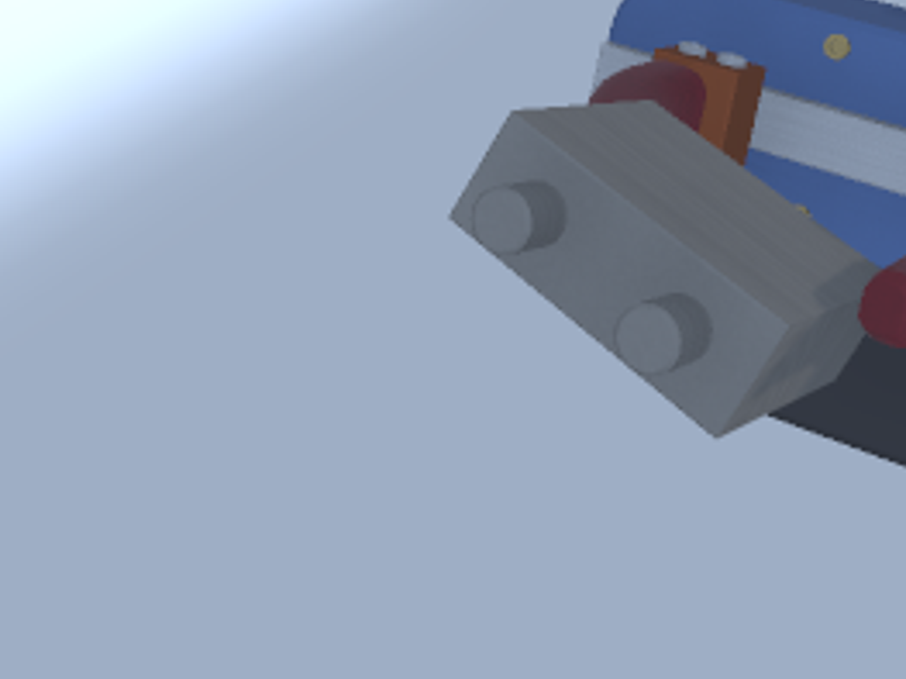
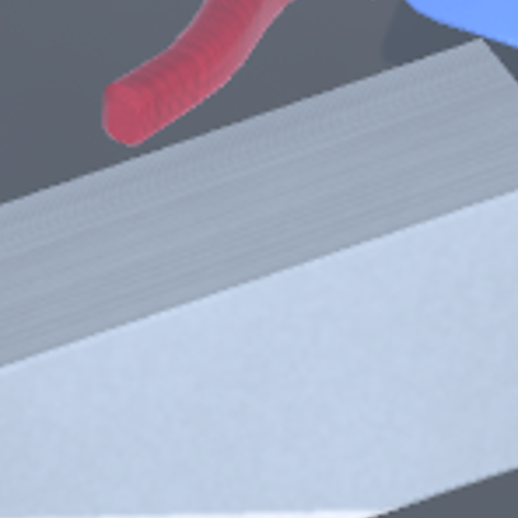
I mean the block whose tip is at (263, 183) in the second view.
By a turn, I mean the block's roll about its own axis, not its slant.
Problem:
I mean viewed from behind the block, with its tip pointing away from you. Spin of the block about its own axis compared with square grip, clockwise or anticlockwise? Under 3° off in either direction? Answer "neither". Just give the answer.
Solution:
anticlockwise
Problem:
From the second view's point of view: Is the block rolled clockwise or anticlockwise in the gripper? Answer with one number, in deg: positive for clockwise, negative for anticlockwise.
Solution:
-19
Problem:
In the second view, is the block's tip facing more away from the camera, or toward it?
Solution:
away
